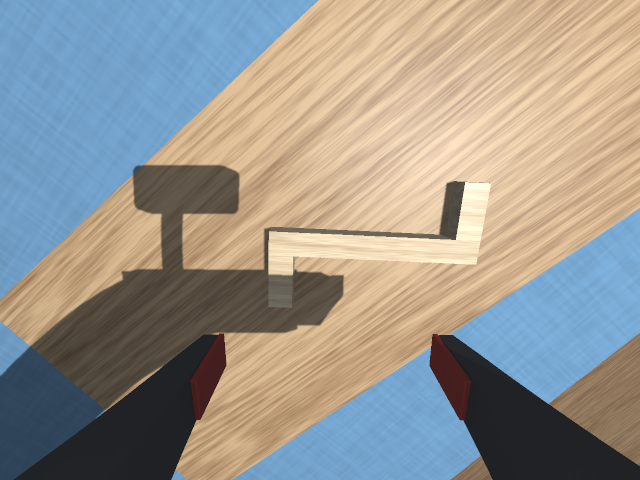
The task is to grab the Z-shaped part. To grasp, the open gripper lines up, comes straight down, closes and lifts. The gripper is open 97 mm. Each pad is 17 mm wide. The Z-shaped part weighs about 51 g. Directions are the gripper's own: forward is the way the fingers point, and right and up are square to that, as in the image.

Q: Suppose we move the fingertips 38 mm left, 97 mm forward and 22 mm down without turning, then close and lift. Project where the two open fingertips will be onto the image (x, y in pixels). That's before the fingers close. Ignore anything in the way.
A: (218, 301) and (337, 301)

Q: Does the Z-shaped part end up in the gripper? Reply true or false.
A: true

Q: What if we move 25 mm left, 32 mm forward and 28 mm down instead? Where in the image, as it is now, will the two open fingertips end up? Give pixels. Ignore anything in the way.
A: (203, 358) and (364, 358)

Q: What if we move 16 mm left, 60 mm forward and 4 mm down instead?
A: (230, 300) and (373, 301)

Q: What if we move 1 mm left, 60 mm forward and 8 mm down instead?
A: (252, 306) and (394, 307)

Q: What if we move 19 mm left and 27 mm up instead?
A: (179, 296) and (394, 297)

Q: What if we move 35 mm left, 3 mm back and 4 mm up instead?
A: (147, 344) and (357, 345)

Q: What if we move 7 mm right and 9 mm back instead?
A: (234, 361) and (453, 362)

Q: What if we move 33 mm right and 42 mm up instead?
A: (293, 265) and (513, 266)

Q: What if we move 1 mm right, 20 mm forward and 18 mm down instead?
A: (241, 356) and (416, 357)
